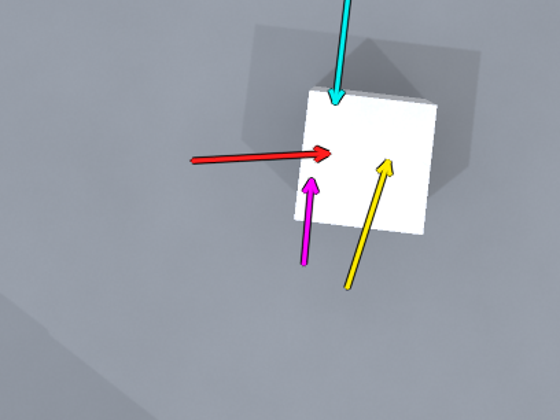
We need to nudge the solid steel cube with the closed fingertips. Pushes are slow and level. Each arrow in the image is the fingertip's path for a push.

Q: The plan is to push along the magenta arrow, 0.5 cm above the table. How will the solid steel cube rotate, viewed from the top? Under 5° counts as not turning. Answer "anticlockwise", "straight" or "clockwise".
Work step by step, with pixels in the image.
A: The push goes from [303, 263] to [311, 180].
In the image, it goes mostly up.
The center of mass is at [364, 154]. Projected to the push's height, it's at [363, 149].
The push's line passes left of the center of mass.
Pushing up, left of the center of mass, turns it clockwise.
Answer: clockwise
